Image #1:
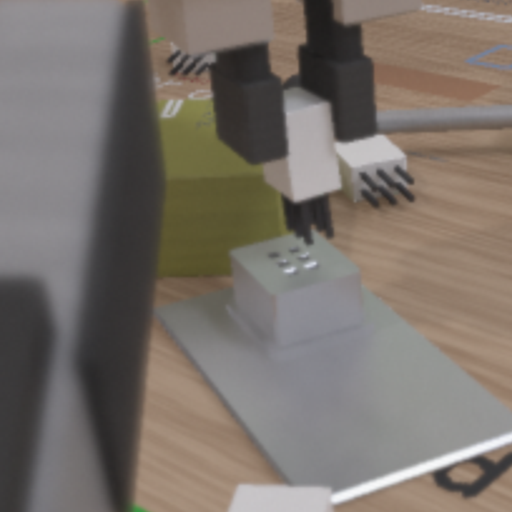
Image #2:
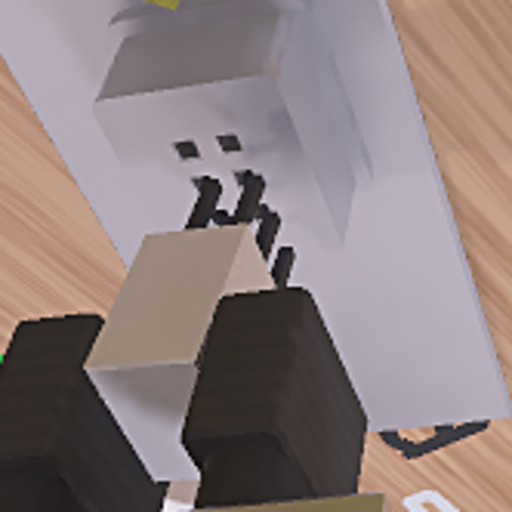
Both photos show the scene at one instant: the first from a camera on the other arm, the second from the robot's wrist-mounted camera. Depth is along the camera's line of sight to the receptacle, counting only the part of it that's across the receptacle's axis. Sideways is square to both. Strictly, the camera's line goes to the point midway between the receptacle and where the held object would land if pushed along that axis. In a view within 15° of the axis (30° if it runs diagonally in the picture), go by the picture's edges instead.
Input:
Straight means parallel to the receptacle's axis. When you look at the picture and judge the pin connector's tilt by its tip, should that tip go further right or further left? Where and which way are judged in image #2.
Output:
The tip should go further left.

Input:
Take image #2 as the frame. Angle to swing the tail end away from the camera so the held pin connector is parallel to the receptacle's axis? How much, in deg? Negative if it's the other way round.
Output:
1

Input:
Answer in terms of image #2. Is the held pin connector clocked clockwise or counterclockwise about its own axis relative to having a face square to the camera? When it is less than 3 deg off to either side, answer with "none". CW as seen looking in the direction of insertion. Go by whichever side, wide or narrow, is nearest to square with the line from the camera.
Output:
Counterclockwise

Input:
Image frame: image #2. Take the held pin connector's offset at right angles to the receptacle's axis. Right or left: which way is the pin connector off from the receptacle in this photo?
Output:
It's off to the right.

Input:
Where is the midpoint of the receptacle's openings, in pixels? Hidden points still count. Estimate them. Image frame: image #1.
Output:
(293, 260)

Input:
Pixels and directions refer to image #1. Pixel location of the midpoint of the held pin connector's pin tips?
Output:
(310, 233)

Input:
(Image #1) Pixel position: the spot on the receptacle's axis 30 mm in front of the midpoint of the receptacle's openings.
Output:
(281, 135)

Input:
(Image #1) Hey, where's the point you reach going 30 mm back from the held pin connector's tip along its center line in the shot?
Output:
(290, 106)

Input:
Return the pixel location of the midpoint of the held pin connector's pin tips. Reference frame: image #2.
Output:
(251, 219)

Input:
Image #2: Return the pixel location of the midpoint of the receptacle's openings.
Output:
(224, 183)

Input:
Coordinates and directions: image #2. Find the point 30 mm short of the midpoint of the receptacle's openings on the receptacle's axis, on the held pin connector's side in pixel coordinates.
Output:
(165, 375)

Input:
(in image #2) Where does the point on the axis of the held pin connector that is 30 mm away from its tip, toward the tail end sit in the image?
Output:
(177, 413)

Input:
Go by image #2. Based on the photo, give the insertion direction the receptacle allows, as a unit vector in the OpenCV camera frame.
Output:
[0.03, -0.74, 0.67]

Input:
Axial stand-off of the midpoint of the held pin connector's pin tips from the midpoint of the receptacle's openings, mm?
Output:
6 mm

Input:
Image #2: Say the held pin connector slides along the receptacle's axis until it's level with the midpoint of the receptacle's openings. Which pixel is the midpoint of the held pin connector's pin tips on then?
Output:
(260, 185)

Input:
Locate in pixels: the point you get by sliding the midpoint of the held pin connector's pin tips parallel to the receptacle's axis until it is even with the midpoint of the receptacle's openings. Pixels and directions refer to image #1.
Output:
(312, 257)
